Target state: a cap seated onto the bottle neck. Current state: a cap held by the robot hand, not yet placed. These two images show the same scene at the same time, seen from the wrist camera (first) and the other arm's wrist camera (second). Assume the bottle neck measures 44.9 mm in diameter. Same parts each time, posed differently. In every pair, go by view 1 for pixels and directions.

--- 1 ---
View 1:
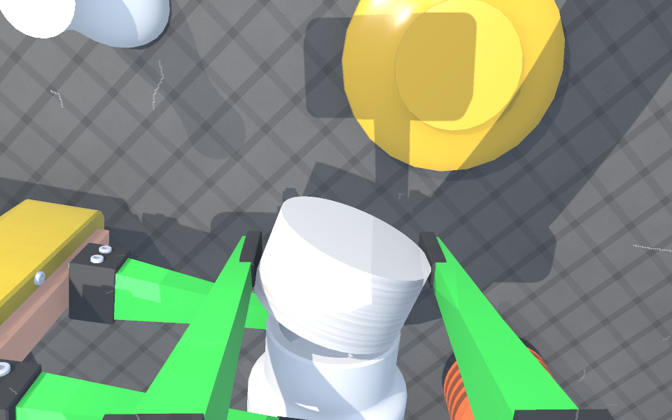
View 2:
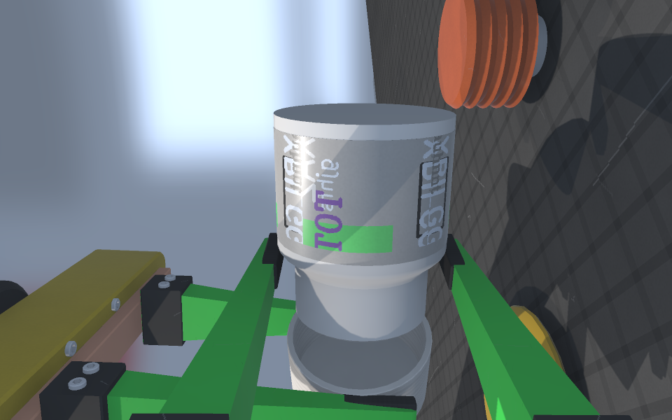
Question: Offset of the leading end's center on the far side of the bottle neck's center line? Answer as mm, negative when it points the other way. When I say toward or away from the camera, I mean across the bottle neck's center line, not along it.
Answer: -0.6
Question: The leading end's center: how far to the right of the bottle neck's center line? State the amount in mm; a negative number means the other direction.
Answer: -3.1
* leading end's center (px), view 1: (326, 302)
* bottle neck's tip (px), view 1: (334, 322)

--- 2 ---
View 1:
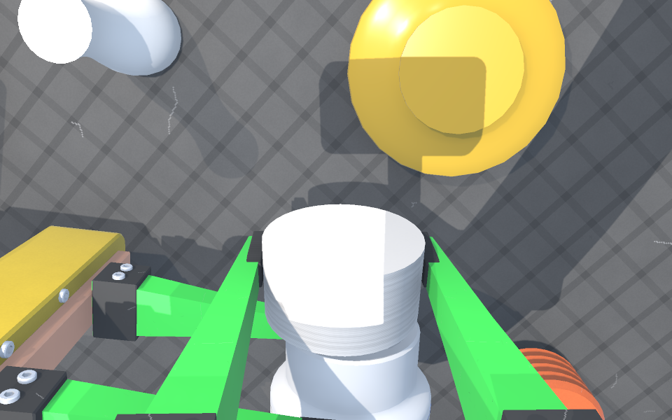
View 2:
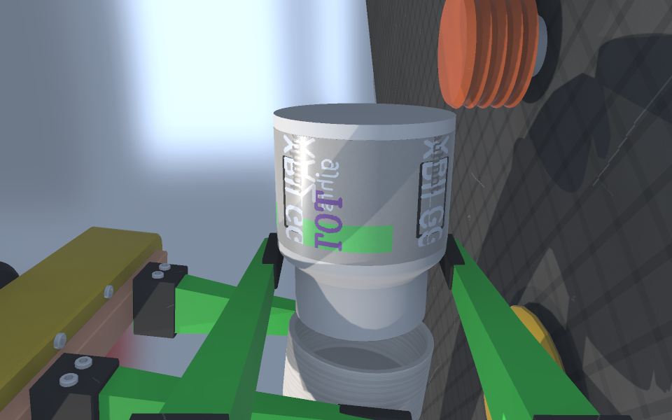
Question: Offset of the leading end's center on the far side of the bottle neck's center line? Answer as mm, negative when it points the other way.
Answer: 0.2
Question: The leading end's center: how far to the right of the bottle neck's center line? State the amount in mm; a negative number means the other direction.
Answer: -3.9
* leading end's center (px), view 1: (341, 306)
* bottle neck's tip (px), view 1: (352, 323)

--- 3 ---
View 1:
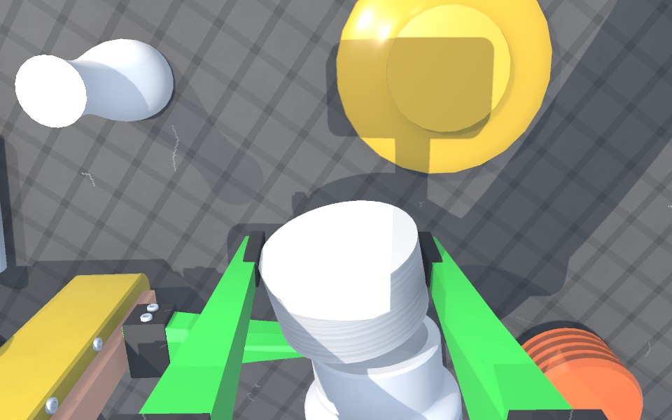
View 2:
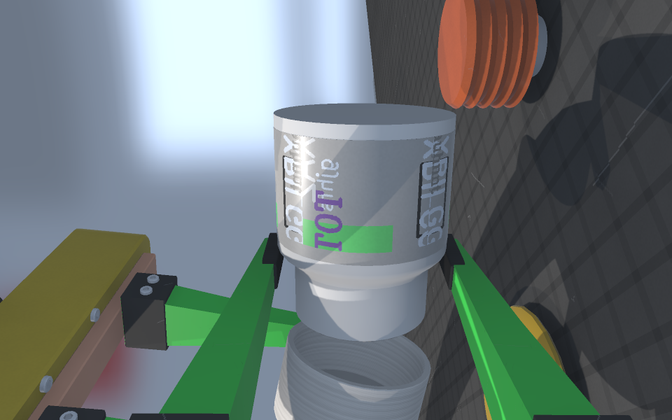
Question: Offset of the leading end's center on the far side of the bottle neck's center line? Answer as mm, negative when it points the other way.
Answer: -0.4
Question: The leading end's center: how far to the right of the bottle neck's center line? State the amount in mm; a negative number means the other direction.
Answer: -5.6
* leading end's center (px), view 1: (353, 306)
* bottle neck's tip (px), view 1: (373, 335)

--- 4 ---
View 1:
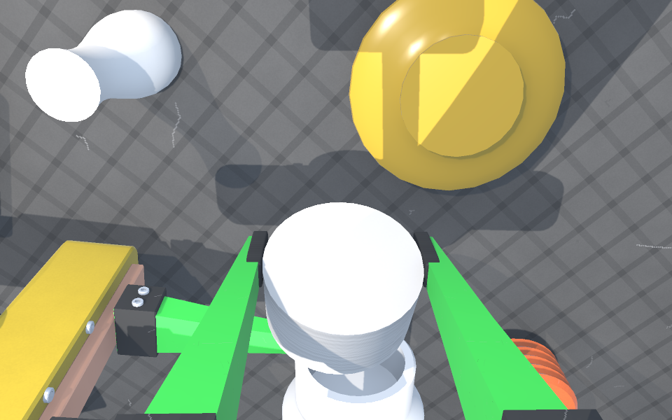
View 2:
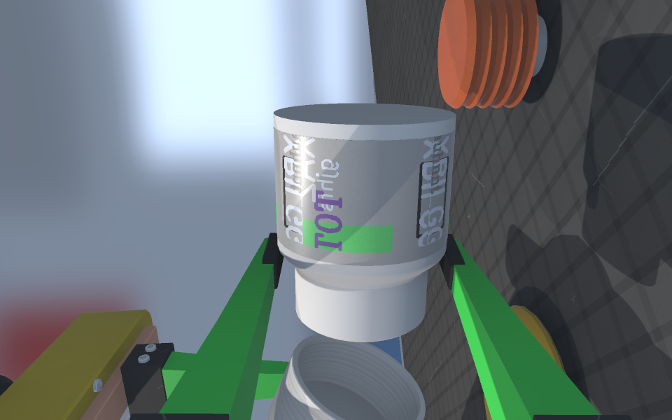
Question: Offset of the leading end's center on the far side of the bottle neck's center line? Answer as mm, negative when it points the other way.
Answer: -0.5
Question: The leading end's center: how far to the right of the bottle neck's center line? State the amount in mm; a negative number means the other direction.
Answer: -6.8
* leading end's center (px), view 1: (338, 305)
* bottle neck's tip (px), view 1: (355, 357)

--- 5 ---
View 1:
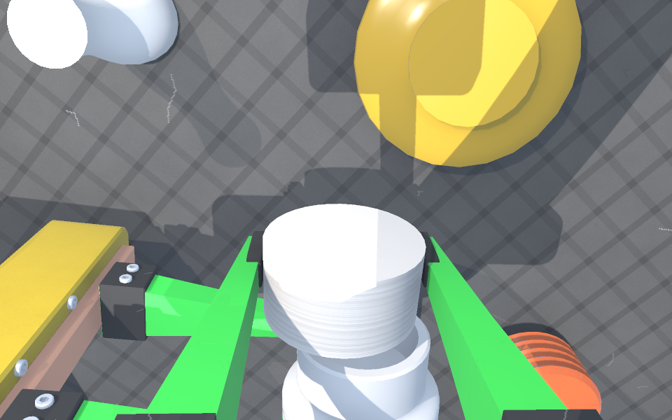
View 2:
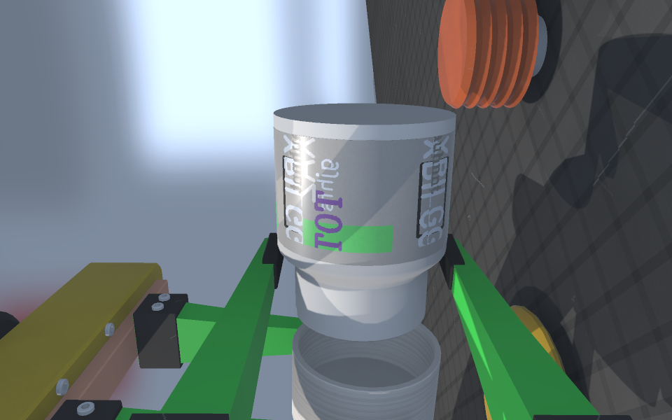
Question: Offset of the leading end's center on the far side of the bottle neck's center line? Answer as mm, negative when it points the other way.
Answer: 1.3
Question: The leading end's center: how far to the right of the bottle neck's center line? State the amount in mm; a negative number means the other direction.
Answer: -8.1
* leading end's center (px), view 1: (340, 306)
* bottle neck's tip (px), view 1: (363, 331)

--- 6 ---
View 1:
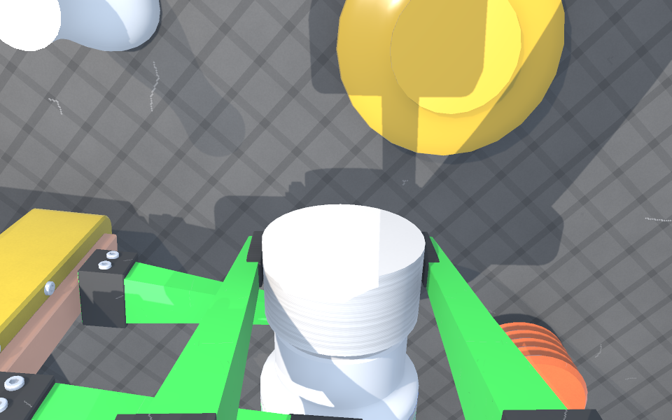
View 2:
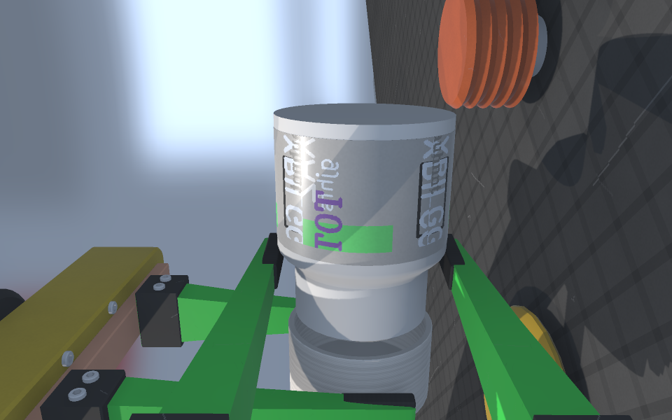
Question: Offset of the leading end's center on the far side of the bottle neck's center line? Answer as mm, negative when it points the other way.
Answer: 0.0
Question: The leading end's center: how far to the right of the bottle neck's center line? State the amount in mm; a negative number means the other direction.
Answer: 0.0
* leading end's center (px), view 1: (341, 306)
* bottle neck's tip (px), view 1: (341, 316)
